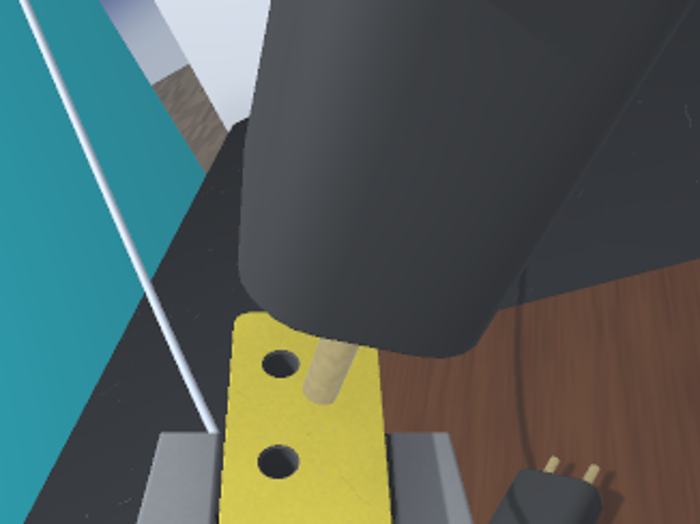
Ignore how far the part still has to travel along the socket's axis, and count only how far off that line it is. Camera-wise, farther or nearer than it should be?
Nearer
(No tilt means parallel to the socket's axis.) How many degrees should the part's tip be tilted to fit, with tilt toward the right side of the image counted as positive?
15°
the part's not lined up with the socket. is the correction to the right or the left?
to the left
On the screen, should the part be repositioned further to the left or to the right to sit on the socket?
It should be repositioned further to the left.
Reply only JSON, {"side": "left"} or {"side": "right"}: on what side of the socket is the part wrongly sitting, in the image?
{"side": "right"}
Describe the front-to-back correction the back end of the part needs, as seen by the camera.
Leaning toward the camera
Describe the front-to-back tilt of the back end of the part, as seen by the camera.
Leaning away from the camera
